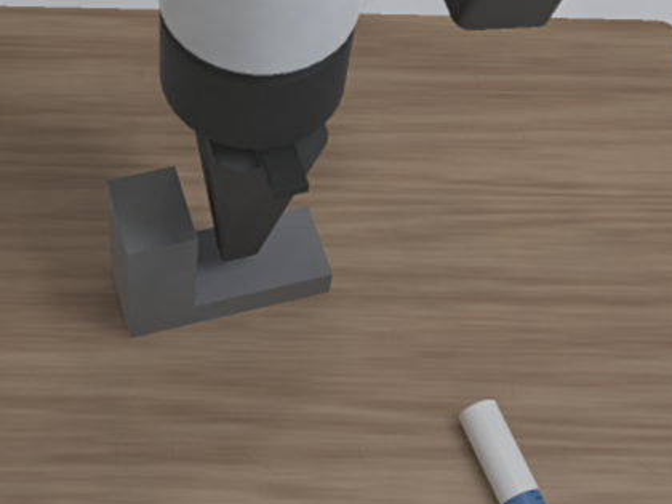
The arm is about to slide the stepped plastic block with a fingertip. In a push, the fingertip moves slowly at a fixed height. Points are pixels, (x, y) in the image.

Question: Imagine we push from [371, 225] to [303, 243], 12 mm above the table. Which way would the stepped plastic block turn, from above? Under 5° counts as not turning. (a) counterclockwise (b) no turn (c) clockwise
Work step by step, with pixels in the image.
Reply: In the image, it goes mostly left.
The center of mass is at [185, 257]. Projected to the push's height, it's at [185, 275].
The push's line passes through the center of mass.
Pushing left, through the center of mass, slides it with almost no turn.
Answer: b
